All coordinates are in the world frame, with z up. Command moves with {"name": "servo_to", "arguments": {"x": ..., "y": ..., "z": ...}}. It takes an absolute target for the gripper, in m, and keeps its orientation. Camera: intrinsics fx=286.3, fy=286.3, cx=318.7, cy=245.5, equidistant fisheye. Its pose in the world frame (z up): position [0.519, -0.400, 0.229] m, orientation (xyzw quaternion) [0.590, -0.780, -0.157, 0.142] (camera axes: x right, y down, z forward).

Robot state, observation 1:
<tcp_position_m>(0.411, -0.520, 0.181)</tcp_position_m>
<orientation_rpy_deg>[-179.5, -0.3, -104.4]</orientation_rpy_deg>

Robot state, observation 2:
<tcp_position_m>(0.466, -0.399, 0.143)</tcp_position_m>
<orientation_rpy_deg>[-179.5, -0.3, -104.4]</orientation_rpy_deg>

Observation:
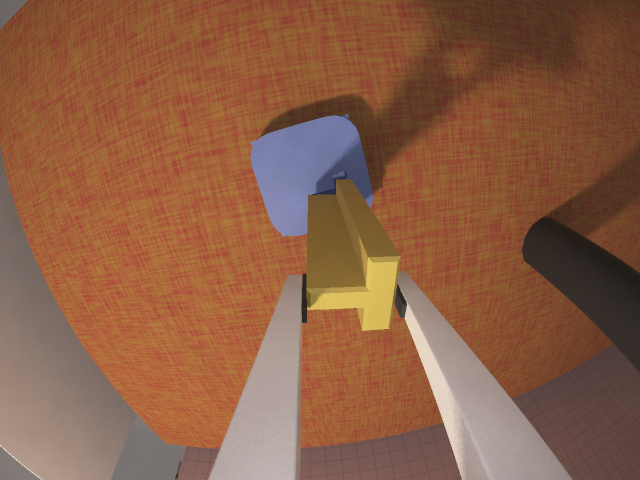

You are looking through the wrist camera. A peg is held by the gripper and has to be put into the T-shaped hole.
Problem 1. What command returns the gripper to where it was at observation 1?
{"name": "servo_to", "arguments": {"x": 0.411, "y": -0.520, "z": 0.181}}
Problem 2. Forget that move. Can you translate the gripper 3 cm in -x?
{"name": "servo_to", "arguments": {"x": 0.436, "y": -0.399, "z": 0.143}}
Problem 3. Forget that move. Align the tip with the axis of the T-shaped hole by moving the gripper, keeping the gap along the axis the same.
{"name": "servo_to", "arguments": {"x": 0.466, "y": -0.401, "z": 0.143}}
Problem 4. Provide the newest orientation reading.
[-179.5, -0.3, -104.4]
